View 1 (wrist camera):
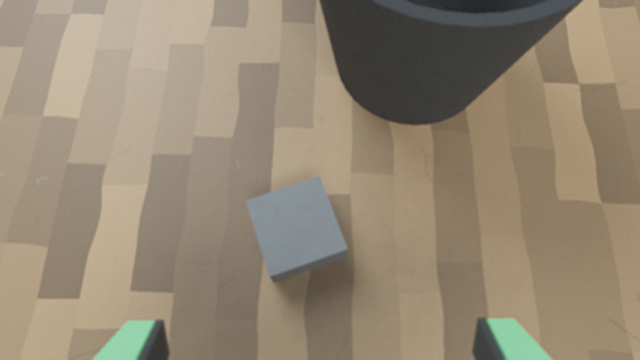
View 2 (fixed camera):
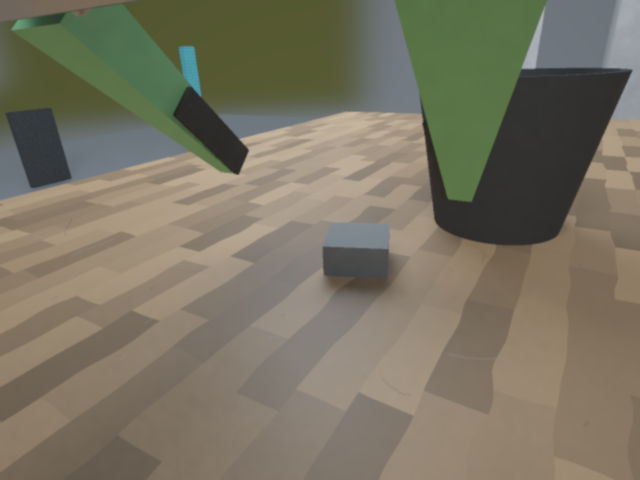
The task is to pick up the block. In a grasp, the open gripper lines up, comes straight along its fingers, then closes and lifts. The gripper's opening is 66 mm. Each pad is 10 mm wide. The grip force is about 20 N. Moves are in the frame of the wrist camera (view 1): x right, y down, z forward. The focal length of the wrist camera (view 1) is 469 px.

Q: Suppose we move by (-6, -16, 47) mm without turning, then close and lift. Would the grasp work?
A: Yes
